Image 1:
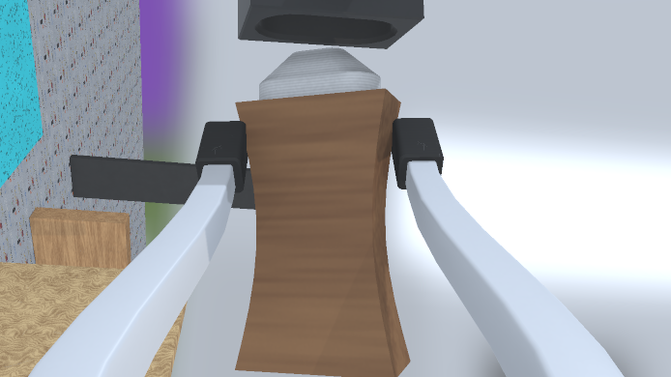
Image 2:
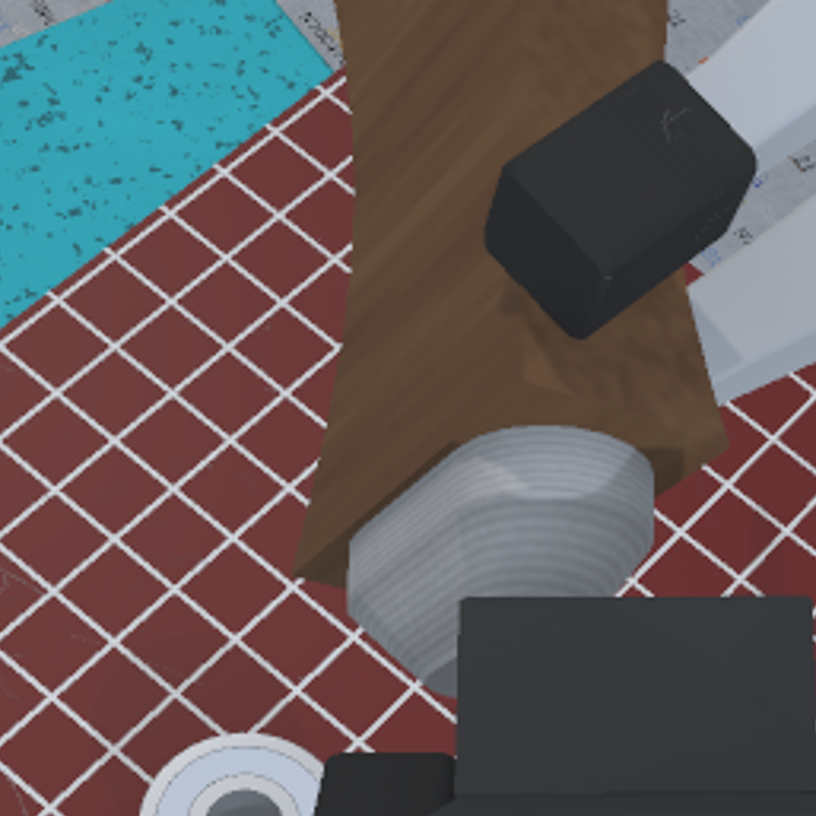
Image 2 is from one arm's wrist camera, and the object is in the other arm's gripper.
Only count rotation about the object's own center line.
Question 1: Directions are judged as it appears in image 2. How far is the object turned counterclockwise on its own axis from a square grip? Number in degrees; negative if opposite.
-19.4
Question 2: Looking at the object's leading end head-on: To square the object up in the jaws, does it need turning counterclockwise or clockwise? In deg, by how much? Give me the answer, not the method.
counterclockwise, 19.4°
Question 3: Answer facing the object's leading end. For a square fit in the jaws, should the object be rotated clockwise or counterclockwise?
counterclockwise
